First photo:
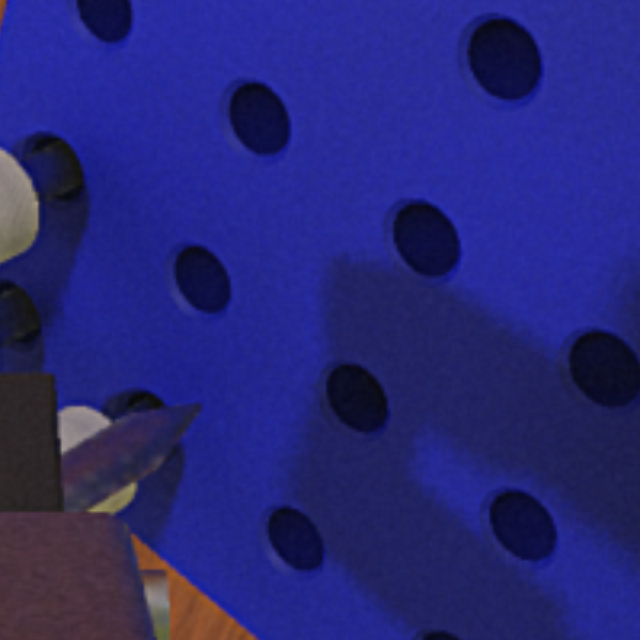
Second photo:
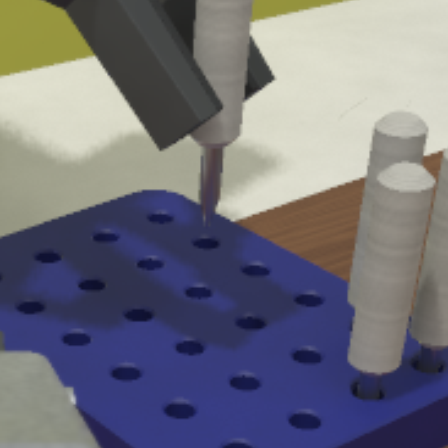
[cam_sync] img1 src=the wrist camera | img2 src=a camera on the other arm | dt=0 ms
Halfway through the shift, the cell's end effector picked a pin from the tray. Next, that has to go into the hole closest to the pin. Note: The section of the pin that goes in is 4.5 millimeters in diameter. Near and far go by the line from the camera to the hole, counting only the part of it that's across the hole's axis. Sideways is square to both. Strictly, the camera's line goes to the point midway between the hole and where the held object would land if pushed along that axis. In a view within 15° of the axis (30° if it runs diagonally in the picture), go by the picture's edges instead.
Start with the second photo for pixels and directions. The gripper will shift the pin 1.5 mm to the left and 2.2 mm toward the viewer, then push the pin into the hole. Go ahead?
Yes. It's already straight, so go ahead.
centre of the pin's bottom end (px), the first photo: (198, 406)
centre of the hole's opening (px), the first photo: (421, 242)
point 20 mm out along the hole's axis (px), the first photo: (269, 335)
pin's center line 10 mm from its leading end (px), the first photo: (111, 460)
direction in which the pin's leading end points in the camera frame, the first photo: [0.69, -0.40, 0.61]
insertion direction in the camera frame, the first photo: [0.69, -0.40, 0.60]
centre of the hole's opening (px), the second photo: (190, 345)
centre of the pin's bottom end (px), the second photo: (206, 227)
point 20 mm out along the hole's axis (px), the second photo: (196, 265)
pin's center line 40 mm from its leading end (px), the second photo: (221, 39)
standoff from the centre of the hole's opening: 28.1 mm
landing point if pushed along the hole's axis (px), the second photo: (197, 341)
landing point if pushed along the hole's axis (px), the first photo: (416, 271)
